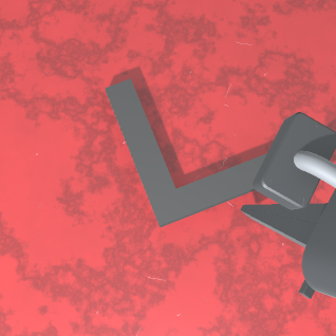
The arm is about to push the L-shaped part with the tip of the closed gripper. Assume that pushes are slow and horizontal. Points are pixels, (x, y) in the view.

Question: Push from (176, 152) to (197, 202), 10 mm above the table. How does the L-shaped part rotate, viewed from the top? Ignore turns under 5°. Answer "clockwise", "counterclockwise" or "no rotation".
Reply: no rotation
